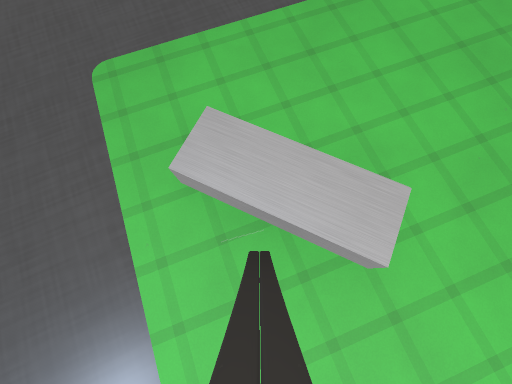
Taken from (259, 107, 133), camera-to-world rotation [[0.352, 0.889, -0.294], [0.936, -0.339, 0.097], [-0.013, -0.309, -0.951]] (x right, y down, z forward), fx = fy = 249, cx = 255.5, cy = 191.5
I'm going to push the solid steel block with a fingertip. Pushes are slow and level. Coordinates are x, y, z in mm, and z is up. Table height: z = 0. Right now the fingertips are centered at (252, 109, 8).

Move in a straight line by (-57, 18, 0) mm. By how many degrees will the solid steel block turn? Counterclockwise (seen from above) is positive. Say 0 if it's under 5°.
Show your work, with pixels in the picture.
The push goes from (259, 257) to (252, 147).
In the picture, it goes mostly up.
The center of mass is at (285, 185).
The push's line passes left of the center of mass.
Pushing up, left of the center of mass, turns it clockwise.
Answer: -33
